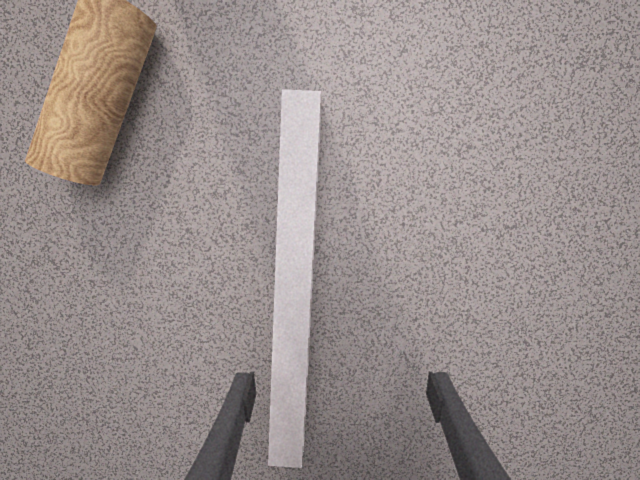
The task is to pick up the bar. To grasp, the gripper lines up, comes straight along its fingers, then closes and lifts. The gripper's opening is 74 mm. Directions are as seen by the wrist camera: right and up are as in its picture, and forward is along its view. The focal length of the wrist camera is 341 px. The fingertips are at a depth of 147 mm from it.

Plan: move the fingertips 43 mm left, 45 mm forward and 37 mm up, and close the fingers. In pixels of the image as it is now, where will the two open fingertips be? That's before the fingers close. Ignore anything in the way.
(193, 283) and (324, 282)

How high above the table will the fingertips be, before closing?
13 mm

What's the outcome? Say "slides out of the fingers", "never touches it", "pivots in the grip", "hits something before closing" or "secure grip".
secure grip
